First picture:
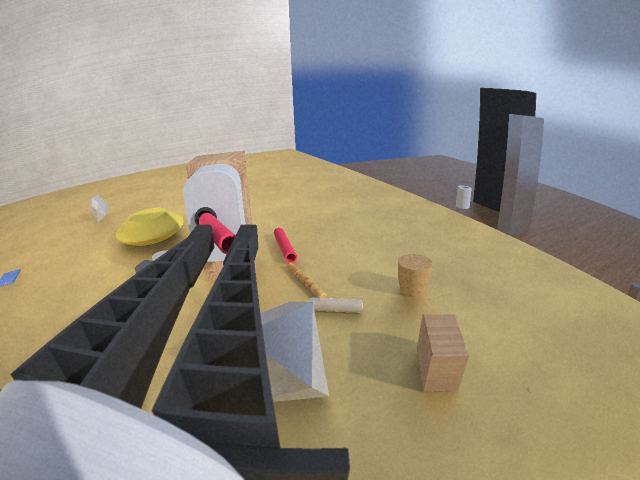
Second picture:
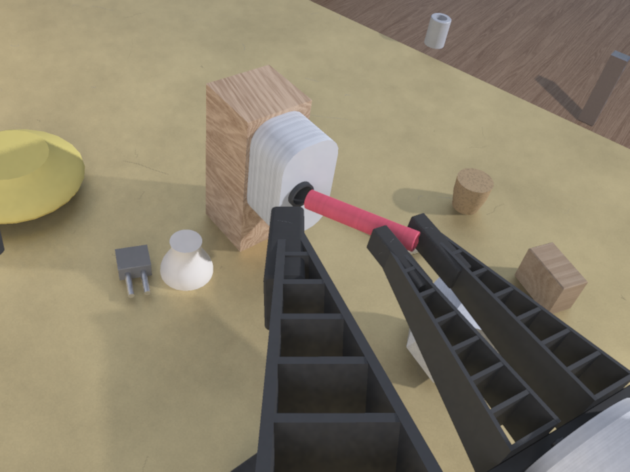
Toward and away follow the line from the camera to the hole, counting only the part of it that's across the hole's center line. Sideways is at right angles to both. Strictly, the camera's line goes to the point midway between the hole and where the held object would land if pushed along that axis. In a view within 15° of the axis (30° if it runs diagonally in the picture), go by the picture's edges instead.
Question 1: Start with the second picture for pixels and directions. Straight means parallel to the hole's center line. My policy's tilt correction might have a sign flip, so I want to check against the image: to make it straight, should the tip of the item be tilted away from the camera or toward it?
The tip should be tilted away from the camera.
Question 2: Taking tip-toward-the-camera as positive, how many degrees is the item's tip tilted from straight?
8 degrees
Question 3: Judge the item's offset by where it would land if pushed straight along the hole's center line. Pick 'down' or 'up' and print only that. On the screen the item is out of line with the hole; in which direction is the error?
up
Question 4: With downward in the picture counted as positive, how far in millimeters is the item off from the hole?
-1.1 mm
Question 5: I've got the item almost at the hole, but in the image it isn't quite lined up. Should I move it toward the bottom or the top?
bottom
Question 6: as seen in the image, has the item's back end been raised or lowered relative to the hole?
it's been raised.
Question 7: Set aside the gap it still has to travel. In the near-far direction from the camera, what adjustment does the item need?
Move it nearer the camera.
